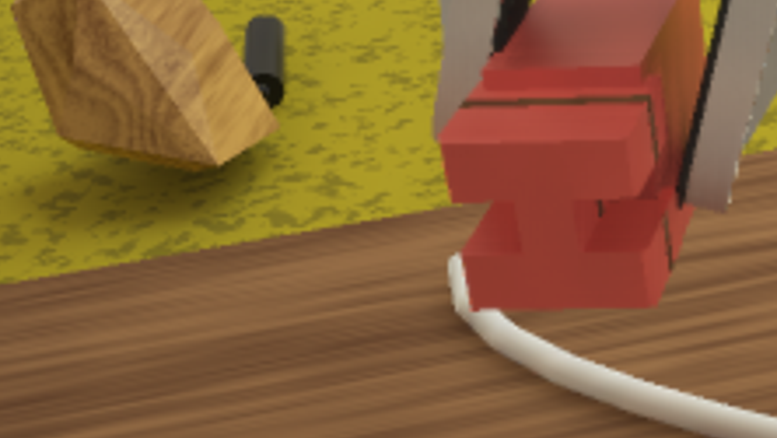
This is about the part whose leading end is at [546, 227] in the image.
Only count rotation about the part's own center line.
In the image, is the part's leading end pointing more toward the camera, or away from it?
toward

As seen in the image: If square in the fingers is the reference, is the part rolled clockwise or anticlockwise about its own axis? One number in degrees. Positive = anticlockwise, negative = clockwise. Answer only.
+18

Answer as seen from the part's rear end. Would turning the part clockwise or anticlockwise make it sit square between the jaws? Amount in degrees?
18 degrees anticlockwise
